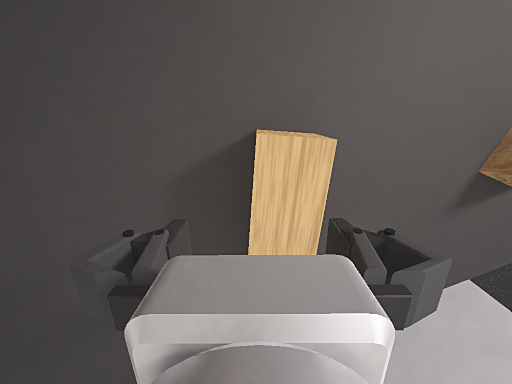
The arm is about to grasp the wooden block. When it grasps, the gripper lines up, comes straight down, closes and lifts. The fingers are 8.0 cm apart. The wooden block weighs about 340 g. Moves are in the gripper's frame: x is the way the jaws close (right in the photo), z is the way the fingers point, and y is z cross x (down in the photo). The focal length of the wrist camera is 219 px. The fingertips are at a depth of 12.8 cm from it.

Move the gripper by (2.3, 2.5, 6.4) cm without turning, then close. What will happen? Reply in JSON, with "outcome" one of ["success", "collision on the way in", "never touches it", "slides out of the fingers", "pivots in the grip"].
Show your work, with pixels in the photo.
Open fingertips: (238, 225) and (328, 224)
Their height above the table: 4.9 cm
Way in: clear.
The fingers overlap it by 1.5 cm from their tips.
Width at the pads: 5.9 cm
Once gripped, the pads press on it about 5° from head-on.
Weight: about 340 g
Center of mass: (281, 214), 0.3 cm horizontally from the middle of where it's gripped
The pads can hold that.
Answer: {"outcome": "success"}

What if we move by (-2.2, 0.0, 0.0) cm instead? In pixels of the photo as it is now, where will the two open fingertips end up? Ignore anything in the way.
(152, 236) and (289, 235)

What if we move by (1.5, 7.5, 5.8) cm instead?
(232, 275) and (317, 274)

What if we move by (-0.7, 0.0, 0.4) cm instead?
(180, 233) and (313, 232)

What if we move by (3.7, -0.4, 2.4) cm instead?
(253, 213) and (371, 213)
